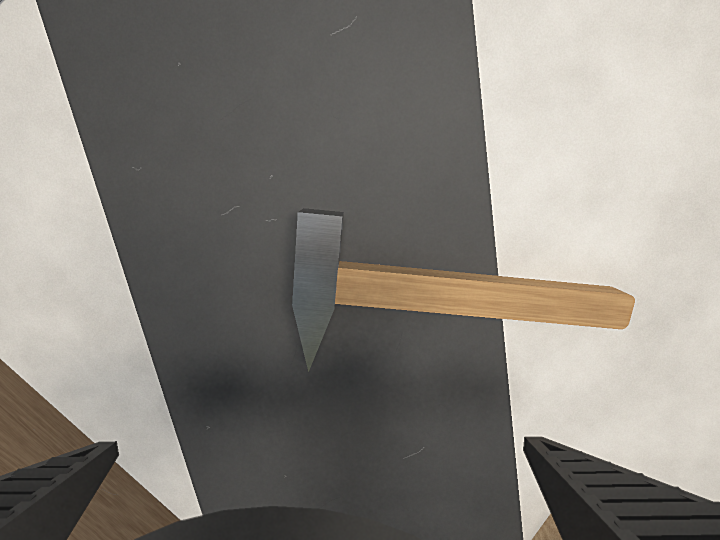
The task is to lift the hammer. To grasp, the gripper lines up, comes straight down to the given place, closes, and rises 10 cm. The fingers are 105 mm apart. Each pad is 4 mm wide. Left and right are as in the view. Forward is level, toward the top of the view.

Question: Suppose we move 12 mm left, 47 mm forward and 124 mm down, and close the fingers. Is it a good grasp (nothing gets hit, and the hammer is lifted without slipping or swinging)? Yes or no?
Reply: Yes
